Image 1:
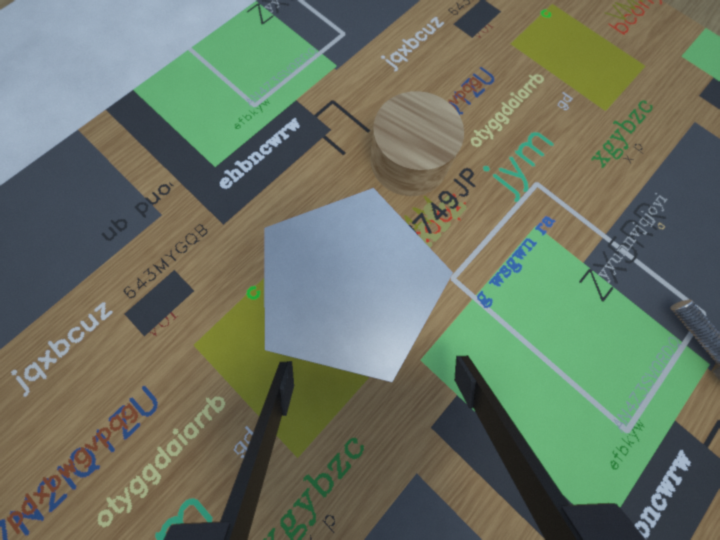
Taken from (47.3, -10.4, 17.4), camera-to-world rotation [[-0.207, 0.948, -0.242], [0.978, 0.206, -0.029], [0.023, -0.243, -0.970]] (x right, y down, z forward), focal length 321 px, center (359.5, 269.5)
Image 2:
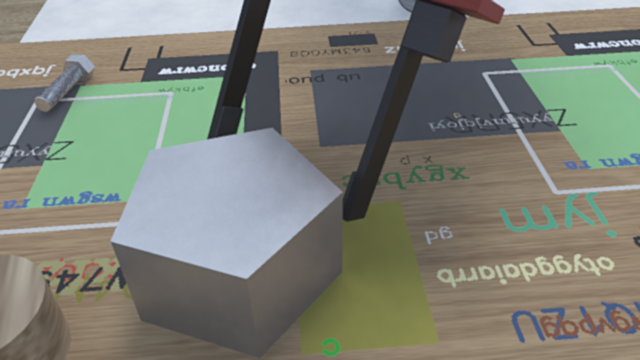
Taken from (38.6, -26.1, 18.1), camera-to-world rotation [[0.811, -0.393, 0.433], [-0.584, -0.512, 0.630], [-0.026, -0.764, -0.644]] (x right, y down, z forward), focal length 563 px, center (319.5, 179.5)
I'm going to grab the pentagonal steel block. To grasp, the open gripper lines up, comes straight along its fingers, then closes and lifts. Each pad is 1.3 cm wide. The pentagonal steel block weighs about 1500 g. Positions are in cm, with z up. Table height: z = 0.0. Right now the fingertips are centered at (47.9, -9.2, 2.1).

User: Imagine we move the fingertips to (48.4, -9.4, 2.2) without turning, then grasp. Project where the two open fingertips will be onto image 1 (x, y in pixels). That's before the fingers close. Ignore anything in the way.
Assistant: (286, 384) and (450, 378)

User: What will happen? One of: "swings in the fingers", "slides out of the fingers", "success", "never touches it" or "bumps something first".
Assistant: slides out of the fingers

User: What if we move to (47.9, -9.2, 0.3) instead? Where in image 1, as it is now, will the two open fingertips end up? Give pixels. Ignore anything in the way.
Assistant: (299, 370) and (444, 365)

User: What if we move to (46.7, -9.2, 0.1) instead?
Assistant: (306, 347) and (446, 342)
